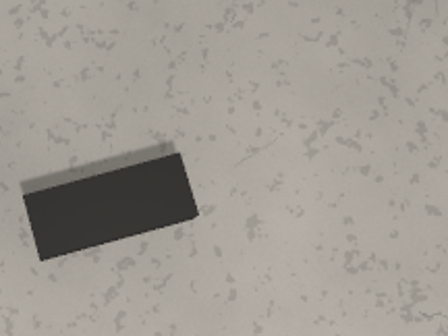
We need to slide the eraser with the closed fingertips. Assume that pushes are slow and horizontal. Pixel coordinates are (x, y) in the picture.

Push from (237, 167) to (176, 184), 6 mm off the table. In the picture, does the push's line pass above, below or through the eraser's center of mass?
Through it

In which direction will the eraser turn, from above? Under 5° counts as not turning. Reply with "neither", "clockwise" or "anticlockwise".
neither
